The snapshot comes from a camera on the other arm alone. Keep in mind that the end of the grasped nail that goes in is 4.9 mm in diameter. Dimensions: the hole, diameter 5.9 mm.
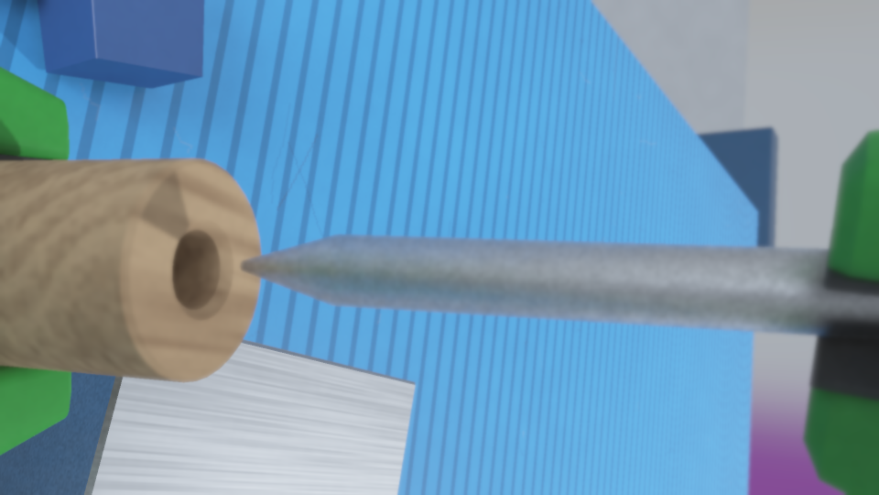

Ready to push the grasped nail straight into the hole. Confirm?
Yes. It's lined up and straight, so push it straight in.
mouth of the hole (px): (204, 270)
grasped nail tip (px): (243, 265)
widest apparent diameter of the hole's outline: 81 px
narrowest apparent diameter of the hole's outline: 49 px
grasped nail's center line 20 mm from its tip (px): (517, 278)
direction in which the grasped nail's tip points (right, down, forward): [-0.96, -0.03, 0.29]
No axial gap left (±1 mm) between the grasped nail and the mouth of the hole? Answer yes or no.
no
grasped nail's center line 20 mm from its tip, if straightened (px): (516, 275)
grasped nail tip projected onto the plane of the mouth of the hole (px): (204, 264)
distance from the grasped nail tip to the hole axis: 0.4 mm
